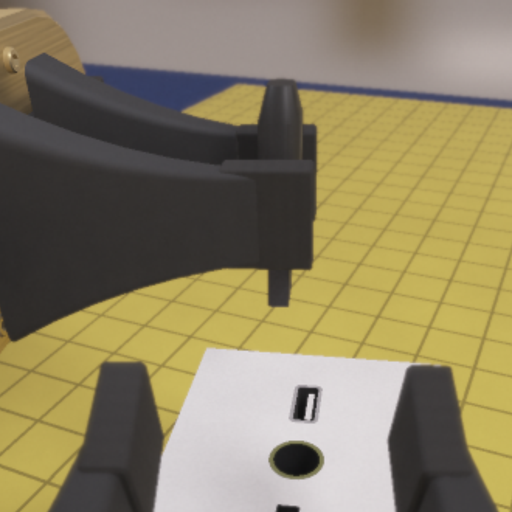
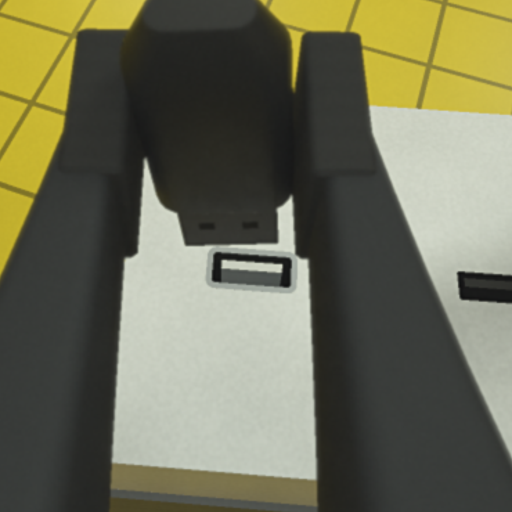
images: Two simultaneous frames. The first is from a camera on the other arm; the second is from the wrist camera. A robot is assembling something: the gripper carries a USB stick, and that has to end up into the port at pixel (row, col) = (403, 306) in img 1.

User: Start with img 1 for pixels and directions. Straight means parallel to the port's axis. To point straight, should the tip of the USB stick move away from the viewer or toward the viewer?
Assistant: away
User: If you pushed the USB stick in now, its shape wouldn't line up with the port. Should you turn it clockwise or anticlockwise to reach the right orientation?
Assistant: Turn it clockwise.
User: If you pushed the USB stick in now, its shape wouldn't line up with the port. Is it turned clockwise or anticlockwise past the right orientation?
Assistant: It's turned anticlockwise past it.
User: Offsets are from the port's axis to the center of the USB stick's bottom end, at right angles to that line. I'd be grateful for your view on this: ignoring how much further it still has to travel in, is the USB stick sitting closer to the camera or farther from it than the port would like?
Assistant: farther
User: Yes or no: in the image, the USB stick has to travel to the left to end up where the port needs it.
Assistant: No
